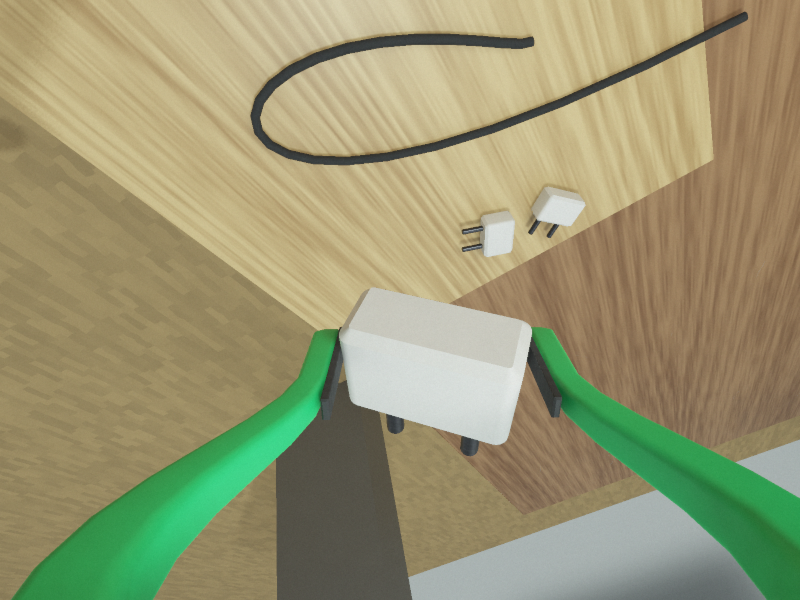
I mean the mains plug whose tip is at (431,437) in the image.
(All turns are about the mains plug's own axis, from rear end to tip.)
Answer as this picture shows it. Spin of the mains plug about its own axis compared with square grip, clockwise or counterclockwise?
Clockwise

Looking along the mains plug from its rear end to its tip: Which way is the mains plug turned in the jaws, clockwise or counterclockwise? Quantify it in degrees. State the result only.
Clockwise, 19.1°

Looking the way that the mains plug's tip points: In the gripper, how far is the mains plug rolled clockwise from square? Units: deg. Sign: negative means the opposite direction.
+19.1

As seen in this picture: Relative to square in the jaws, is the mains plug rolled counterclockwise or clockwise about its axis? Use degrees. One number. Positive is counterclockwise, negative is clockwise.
-19.1
